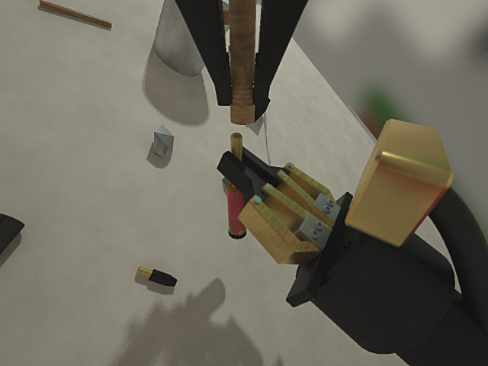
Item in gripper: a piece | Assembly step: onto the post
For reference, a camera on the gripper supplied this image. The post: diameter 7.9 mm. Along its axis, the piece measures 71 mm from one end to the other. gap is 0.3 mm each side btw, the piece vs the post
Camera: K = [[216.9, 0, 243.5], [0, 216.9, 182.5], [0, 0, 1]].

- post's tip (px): (236, 133)
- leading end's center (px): (242, 121)
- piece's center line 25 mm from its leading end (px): (242, 81)
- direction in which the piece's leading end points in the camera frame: [0.00, 0.84, 0.54]
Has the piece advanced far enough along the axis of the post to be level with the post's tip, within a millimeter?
no
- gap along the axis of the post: 4.9 mm
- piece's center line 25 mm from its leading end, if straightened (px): (242, 81)
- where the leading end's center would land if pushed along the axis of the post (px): (242, 128)
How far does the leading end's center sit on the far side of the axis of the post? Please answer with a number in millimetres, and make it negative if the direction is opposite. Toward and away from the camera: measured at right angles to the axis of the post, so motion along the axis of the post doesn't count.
10.3
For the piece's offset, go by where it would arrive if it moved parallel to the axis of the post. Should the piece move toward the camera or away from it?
toward
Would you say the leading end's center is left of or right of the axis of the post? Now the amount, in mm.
4.2 mm right
